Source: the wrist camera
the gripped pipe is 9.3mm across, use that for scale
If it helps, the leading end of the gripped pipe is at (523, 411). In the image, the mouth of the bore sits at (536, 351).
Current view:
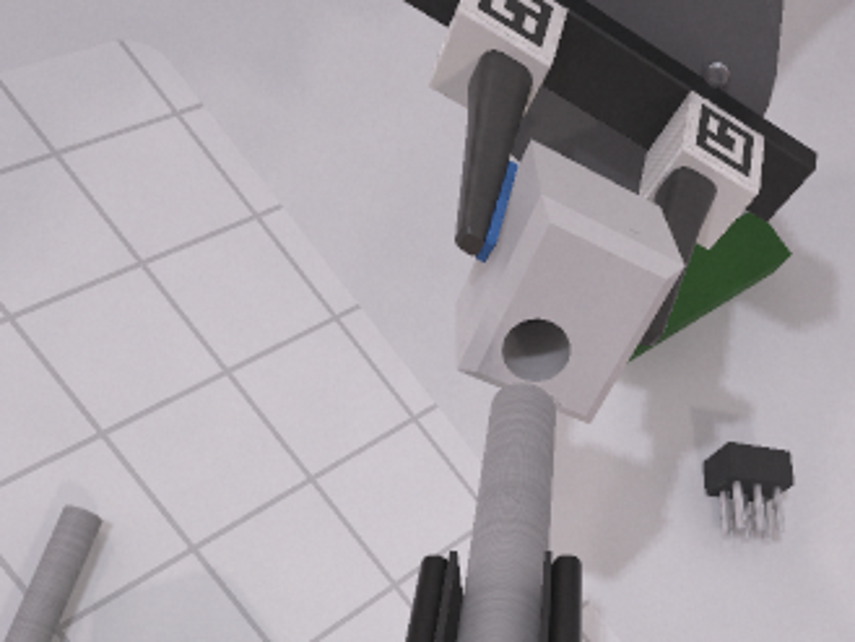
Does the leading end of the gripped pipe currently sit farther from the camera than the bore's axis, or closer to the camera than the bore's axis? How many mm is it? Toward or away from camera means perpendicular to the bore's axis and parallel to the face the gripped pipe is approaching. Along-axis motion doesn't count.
Closer, 1 mm

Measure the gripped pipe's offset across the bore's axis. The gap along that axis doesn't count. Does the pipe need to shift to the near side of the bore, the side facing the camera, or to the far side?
far

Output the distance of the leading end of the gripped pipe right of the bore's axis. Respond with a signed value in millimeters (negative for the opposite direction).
-3

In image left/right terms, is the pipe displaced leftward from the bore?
Yes

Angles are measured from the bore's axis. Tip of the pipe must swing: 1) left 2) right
1

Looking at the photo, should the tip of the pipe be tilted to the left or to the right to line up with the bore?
To the left.

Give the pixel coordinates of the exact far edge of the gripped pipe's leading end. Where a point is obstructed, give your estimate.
(526, 439)

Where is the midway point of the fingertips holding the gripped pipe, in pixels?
(504, 596)

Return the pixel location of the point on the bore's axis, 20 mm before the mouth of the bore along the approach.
(545, 419)

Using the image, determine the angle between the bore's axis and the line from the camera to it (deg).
28.2 deg

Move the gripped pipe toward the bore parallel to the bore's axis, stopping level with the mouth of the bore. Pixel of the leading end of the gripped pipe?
(516, 345)

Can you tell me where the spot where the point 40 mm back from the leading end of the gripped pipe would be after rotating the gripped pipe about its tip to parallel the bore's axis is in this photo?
(543, 603)

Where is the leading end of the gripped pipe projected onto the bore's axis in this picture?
(545, 418)
